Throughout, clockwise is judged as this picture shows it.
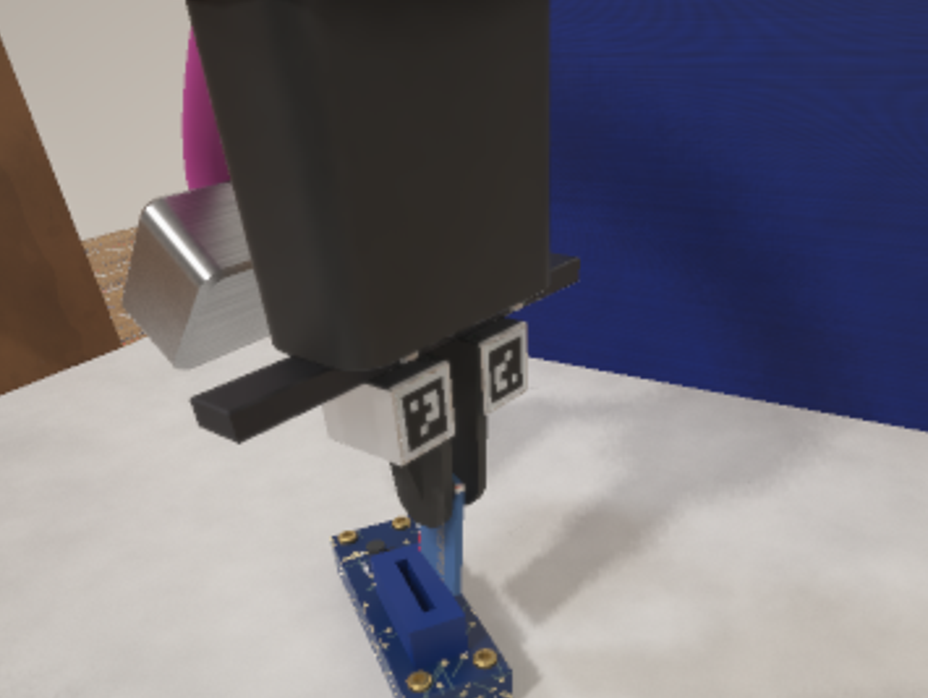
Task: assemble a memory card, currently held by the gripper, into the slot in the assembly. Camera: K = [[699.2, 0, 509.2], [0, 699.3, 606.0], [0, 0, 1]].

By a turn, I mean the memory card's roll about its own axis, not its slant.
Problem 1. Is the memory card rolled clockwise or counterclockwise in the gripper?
clockwise
